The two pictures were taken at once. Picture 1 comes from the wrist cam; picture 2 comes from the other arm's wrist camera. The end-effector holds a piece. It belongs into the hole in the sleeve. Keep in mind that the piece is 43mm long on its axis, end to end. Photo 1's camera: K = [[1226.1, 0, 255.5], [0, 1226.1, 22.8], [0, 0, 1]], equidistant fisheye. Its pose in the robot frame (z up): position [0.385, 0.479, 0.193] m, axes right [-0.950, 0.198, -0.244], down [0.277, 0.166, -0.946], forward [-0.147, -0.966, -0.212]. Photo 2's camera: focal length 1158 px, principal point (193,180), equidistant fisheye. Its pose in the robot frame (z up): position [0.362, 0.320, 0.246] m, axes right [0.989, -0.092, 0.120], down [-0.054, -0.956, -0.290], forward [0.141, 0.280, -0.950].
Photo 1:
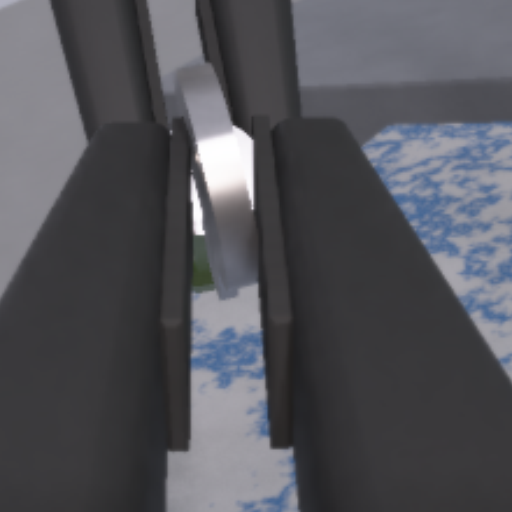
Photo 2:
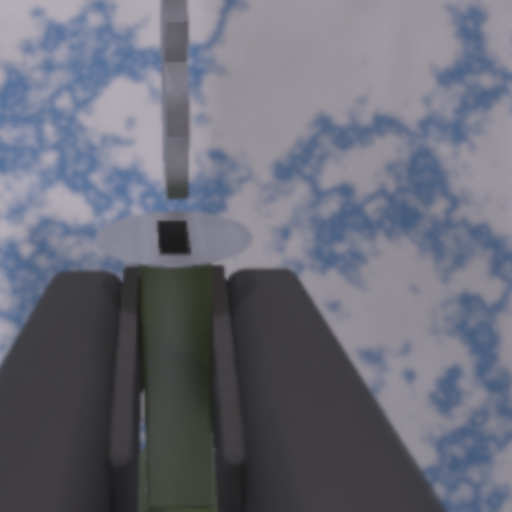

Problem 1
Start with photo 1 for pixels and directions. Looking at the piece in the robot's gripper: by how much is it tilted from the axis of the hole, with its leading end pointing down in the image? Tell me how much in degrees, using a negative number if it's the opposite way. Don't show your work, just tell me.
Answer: 3

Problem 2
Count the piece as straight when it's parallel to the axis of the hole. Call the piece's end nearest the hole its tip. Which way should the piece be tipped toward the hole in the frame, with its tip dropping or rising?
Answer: rising

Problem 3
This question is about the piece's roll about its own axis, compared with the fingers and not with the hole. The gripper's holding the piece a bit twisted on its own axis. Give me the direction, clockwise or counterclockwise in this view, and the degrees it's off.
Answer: Counterclockwise, 13°

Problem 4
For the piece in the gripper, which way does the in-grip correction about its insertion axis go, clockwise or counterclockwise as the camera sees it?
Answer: clockwise

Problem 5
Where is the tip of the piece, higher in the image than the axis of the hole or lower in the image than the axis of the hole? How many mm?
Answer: Lower, 11 mm

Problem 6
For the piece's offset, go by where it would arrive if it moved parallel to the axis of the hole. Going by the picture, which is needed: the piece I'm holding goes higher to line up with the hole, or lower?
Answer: higher

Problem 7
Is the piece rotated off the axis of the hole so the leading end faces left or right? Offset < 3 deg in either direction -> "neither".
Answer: neither

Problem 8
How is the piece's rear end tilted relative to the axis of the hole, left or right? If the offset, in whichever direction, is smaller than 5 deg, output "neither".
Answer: neither

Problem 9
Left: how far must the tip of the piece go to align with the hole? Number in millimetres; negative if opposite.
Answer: 2

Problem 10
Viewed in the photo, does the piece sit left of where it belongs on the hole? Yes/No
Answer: No

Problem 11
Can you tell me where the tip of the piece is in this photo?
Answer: (220,271)

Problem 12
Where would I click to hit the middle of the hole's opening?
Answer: (206,176)

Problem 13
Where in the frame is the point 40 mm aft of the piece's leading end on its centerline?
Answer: (215,149)

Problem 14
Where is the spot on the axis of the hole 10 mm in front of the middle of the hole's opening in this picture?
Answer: (205,151)

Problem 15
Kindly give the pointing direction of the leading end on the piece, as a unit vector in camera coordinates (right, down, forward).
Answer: [-0.02, 0.44, 0.90]

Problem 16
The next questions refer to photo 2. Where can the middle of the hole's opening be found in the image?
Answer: (173,237)

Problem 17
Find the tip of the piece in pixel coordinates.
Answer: (176,194)

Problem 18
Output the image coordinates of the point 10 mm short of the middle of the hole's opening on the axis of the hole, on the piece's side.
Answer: (171,127)

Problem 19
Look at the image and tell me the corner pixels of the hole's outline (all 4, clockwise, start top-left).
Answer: (156,221), (186,220), (191,254), (159,255)

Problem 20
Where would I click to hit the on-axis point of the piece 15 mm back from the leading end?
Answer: (174,45)

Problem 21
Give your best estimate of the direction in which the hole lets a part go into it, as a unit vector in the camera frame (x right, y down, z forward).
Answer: [0.01, 0.95, 0.30]

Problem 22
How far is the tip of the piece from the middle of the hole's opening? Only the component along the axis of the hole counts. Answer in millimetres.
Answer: 0 mm

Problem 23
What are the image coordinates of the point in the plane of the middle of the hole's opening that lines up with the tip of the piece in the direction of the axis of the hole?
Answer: (176,197)

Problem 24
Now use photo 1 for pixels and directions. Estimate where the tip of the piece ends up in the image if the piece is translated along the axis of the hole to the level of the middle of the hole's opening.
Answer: (220,271)
